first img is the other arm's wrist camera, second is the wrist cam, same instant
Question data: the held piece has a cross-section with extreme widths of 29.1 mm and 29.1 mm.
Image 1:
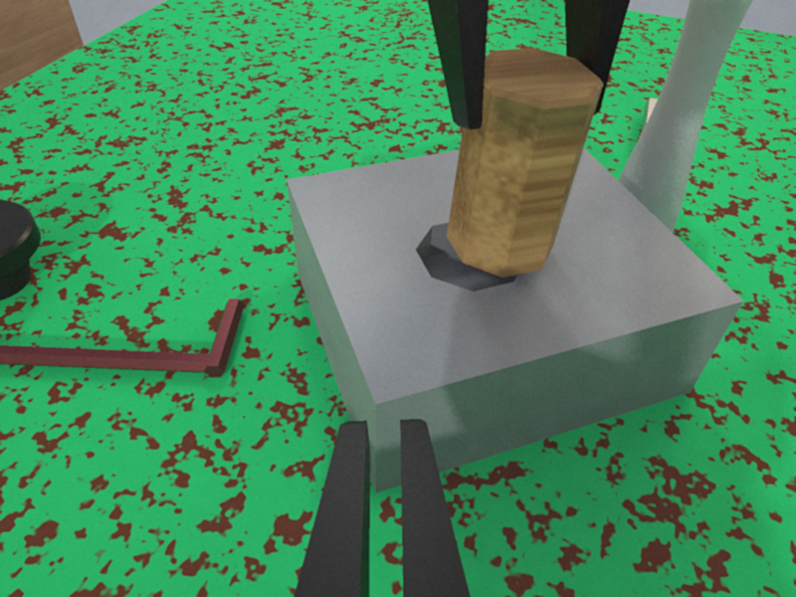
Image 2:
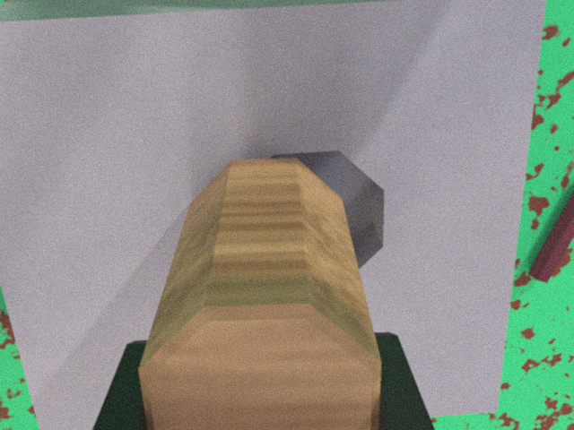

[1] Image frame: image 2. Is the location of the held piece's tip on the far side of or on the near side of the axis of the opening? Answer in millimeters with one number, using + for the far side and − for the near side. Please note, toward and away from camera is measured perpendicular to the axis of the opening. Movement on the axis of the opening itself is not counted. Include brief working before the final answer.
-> Image 2: tip at [267, 226], opening at [308, 224]
Image 1: tip at [499, 244], opening at [471, 252]
Let g be the gap along the axis, d the offset away from image 2's camera, and s the offset to the right in image 2
s ≈ -8.3 mm
In image 2 it looks -1.2 mm out along the axis: 0.44 g + 0.89 d + 0.07 s = -1.2
In image 1 it looks 3.4 mm out along the axis: 0.76 g + 0.54 d - 0.36 s = 3.4
Solving: g = 1.6 mm, d = -1.5 mm
Answer: -1.5
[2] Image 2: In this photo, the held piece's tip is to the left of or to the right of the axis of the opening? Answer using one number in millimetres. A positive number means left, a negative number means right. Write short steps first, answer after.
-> Tip at [267, 226], opening at [308, 224]
Gap along the axis ≈ 1.8 mm
Pushed straight in, it lands at [266, 222]
Its miss has a component of 41.0 px left
Scale that way ≈ 4.97 px/mm
Offset = 41.0 / 4.97 = 8.2 mm
Answer: 8.2
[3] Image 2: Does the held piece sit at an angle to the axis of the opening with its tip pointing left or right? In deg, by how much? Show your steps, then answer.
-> Tip at [267, 226]
50 mm back along its center line: [262, 397]
If it were straight, that would be at [278, 398]
The difference has a component of 15.6 px left
At about 7.93 px/mm, that's 15.6 / 7.93 = 2.0 mm
Its tail end leans asin(2.0 / 50) = 2° that way, so its tip points right
Answer: Right, 2°
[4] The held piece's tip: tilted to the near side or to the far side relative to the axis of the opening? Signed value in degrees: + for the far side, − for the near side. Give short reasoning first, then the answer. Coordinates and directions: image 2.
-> If it were straight, the held piece would be seen about 26° from end-on
It's seen about 26° from end-on
Its tail end leans 26 - 26 = 0°
Answer: 0
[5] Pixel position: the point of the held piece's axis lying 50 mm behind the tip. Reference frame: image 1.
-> [536, 83]
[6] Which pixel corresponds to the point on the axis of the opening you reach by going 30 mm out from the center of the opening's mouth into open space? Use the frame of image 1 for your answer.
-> [483, 165]
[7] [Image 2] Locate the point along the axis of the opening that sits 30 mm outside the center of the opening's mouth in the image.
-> [325, 306]
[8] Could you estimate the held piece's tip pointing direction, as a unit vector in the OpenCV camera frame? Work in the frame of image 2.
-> [-0.01, -0.41, 0.91]
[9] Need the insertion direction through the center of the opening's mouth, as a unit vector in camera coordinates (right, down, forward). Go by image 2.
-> [-0.05, -0.41, 0.91]
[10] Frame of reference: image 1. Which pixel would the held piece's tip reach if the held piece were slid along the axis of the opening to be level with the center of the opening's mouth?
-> [498, 248]
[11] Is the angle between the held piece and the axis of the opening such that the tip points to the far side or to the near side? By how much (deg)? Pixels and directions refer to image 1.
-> Near side, 1°
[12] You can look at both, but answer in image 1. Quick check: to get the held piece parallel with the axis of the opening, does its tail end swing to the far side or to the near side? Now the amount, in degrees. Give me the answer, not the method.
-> Near side, 1°
